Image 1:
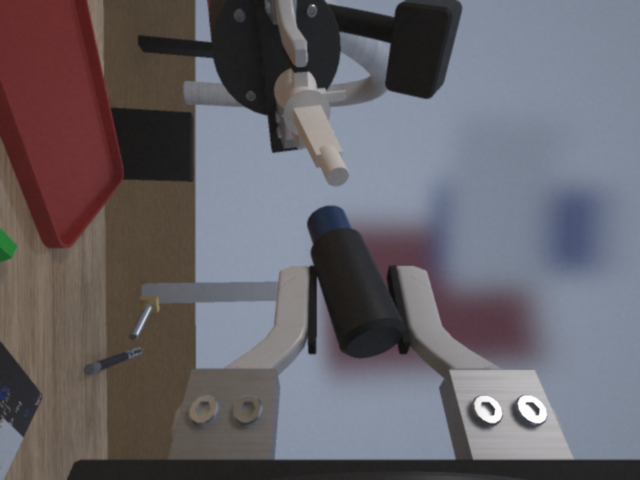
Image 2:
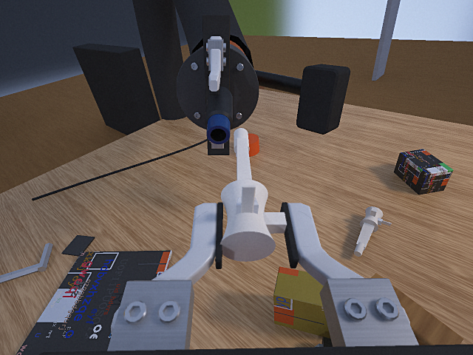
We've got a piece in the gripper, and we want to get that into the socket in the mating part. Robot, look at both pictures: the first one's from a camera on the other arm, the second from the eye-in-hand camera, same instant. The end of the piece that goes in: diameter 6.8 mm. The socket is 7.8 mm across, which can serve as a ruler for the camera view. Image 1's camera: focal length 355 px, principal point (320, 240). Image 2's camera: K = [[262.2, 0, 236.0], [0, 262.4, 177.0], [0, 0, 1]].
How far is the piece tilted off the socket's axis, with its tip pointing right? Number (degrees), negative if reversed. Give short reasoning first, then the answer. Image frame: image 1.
Tip at (337, 177)
50 mm back along its center line: (301, 102)
If it were straight, that would be at (301, 102)
The difference has a component of 0.0 px left
At about 2.64 px/mm, that's 0.0 / 2.64 = 0.0 mm
Its tail end leans asin(0.0 / 50) = 0° that way
So: 0
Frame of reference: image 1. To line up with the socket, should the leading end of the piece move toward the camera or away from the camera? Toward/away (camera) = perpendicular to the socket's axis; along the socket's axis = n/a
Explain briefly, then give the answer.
Image 1: tip at (337, 177), socket at (326, 220)
Image 2: tip at (240, 133), socket at (218, 135)
Let g be the gap along the axis, d the offset away from image 1's camera, and s the offset to the right in image 1
s ≈ 8.0 mm
In image 1 it looks 10.3 mm out along the axis: 0.7 g - 0.71 d + 0.04 s = 10.3
In image 2 it looks 10.7 mm across the axis (right is positive): -0.96 d + 0.27 s = 10.7
Solving: g = 5.2 mm, d = -8.9 mm
So: Away
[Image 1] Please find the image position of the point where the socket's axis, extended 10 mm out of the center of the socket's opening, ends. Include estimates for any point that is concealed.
(318, 199)
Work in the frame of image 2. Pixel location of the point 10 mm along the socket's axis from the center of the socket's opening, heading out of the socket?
(217, 147)
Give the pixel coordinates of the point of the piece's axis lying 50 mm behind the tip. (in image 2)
(245, 217)
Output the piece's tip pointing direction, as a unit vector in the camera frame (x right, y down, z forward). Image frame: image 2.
[-0.02, -0.69, 0.72]
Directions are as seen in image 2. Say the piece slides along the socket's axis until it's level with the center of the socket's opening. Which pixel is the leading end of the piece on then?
(240, 127)
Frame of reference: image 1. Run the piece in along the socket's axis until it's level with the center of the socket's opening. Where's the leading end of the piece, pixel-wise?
(343, 188)
